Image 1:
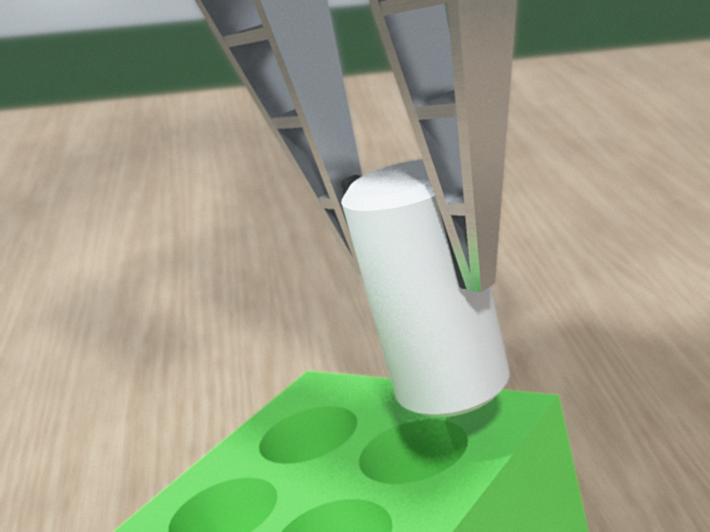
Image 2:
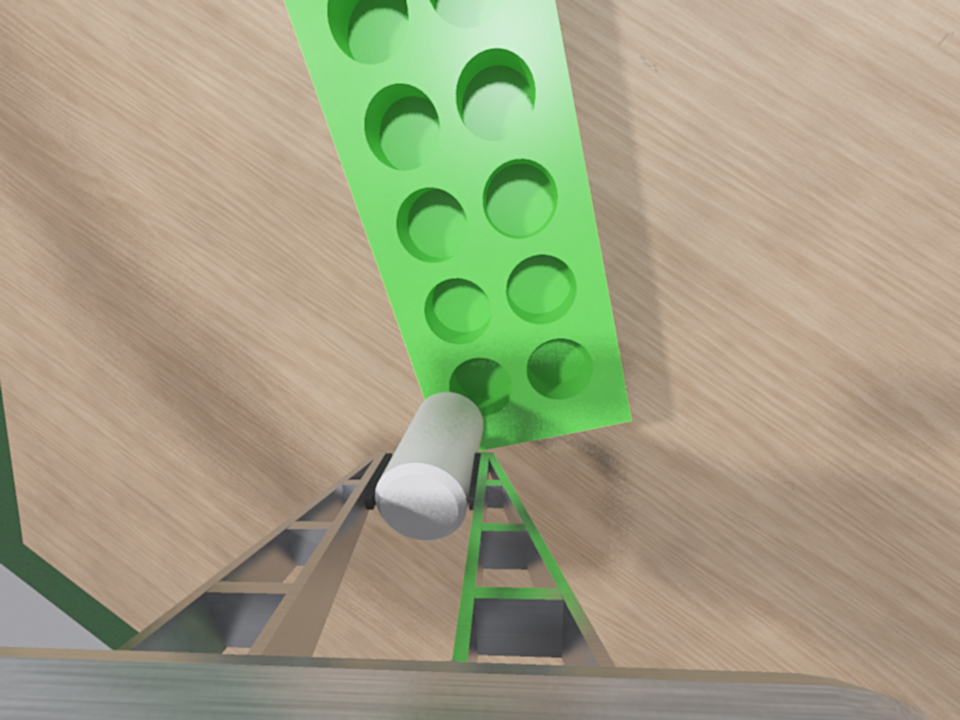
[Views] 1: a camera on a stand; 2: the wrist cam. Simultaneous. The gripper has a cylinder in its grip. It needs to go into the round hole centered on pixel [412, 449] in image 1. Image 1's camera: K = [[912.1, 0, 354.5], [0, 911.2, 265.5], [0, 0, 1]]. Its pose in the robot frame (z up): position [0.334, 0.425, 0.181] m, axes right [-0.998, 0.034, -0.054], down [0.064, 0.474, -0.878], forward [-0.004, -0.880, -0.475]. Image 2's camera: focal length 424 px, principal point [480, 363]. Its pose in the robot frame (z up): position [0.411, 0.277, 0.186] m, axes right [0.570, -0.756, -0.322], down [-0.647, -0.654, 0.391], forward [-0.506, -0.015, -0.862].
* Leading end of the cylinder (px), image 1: [453, 389]
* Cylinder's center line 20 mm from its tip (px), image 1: [432, 305]
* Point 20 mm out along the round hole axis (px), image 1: [390, 370]
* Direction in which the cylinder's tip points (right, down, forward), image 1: [0.25, 0.90, 0.35]
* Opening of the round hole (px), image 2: [480, 387]
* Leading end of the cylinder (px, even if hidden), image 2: [450, 420]
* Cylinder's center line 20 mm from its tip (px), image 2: [439, 450]
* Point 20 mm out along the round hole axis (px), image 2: [475, 411]
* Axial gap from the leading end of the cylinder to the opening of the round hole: 13.6 mm
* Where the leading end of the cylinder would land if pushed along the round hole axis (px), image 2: [455, 404]
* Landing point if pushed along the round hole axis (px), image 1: [468, 444]
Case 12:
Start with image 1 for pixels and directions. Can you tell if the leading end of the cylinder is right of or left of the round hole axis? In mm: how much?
11.8 mm right
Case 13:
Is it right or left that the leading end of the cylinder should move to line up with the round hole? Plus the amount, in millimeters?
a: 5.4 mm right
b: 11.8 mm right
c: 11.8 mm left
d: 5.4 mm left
c
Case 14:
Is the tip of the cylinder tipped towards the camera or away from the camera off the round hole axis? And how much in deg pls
1° away
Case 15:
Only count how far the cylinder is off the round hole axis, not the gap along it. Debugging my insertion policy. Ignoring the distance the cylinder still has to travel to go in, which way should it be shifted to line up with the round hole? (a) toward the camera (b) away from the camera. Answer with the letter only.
b
